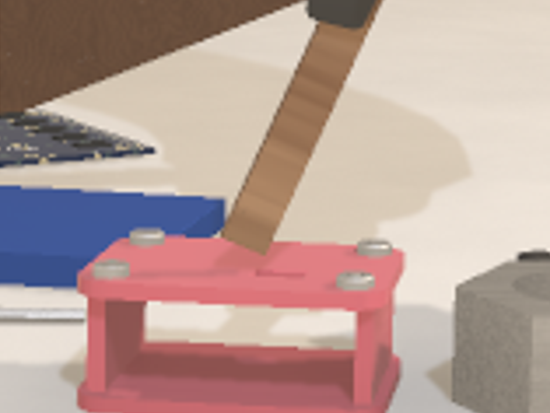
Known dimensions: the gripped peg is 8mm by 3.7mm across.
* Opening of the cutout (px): (279, 273)
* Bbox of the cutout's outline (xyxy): [252, 269, 306, 277]
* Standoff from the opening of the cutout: 4.6 mm
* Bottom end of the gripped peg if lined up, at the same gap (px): (279, 246)
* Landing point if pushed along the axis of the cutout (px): (242, 271)
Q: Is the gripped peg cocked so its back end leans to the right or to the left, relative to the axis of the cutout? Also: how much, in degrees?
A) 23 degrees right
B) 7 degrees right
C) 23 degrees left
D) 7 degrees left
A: A
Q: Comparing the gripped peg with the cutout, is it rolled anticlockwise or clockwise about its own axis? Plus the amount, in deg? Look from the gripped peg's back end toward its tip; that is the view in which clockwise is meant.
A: Unclear from this view: probably between 2 degrees clockwise and 33 degrees anticlockwise. A closer look or another angle would help.
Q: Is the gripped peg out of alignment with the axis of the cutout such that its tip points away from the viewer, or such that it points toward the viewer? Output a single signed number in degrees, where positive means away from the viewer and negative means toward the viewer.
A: -5
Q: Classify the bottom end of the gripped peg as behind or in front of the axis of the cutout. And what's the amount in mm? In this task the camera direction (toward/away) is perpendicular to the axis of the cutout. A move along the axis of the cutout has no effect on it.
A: Unclear from this view: probably between 8.0 mm in front and 3.0 mm behind. I'd look again from closer, or from another side.
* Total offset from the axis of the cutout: 6.4 mm
